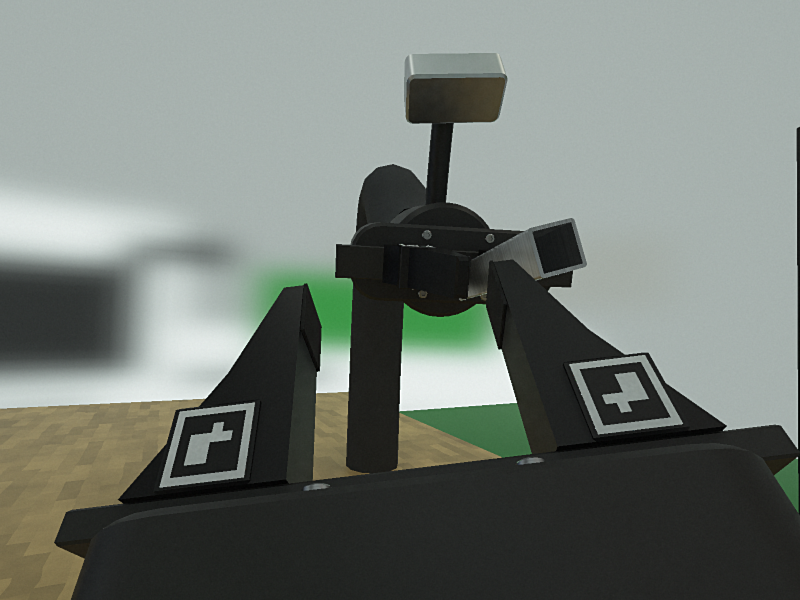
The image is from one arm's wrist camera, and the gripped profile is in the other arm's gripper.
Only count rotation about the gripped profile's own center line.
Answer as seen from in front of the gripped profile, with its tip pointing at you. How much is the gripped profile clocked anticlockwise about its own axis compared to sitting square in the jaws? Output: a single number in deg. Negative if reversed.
17
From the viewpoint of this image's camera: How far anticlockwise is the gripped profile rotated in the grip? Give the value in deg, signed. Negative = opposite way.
17
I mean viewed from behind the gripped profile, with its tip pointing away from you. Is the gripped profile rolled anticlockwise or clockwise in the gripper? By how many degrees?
Clockwise, 17°
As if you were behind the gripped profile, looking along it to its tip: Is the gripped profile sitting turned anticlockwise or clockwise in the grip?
Clockwise
